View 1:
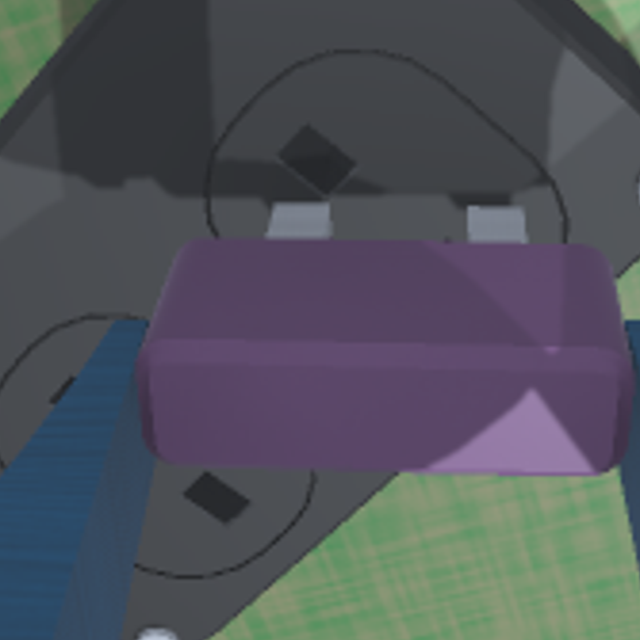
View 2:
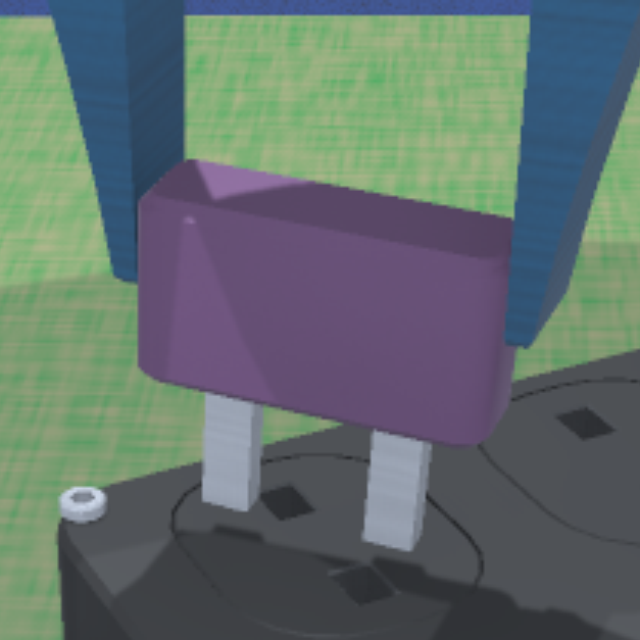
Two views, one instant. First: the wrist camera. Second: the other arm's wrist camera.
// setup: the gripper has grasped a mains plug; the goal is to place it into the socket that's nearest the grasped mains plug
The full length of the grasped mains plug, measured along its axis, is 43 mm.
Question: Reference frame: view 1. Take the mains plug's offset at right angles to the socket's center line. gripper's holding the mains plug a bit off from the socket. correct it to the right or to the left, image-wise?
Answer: to the left
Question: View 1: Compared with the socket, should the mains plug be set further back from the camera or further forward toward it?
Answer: Further back
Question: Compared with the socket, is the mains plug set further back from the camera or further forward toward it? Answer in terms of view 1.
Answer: Further forward
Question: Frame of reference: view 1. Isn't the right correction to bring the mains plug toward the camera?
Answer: No
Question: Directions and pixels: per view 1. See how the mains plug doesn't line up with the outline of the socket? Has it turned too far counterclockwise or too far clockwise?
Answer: counterclockwise
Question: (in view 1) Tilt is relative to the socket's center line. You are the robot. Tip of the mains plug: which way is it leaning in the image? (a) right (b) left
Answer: a
